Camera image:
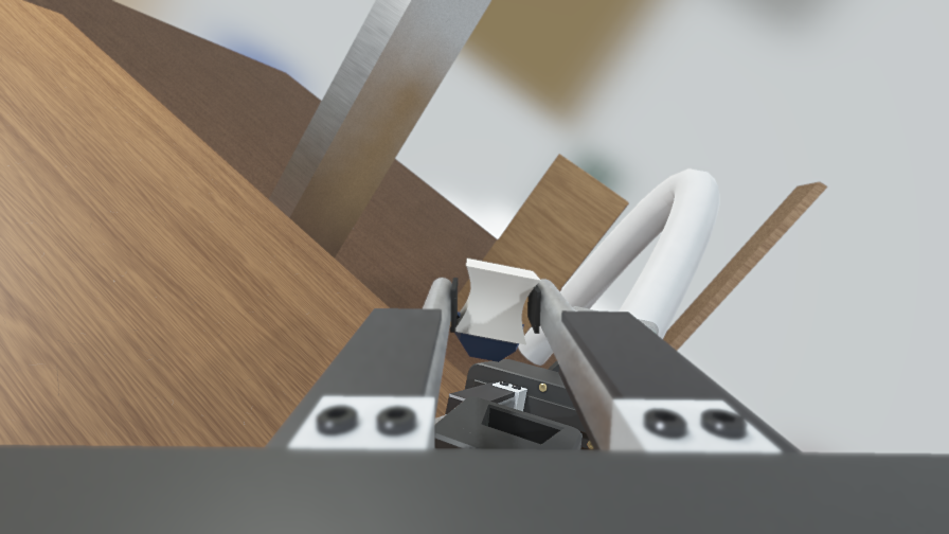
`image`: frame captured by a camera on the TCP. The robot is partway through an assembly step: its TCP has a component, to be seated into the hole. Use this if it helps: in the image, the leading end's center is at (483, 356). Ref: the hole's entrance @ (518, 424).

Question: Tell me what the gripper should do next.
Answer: Tilt the component's tail end 5° left, pivoting on its leading end. Roll it 26° clockwise, as seen from its tail end. Move the component 15.6 mm right. Then slide it straight in.
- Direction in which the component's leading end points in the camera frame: [-0.19, 0.98, 0.10]
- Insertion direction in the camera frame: [-0.10, 0.99, 0.12]
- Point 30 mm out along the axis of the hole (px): (527, 347)
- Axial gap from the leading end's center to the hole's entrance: 24.7 mm
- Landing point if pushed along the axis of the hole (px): (477, 418)
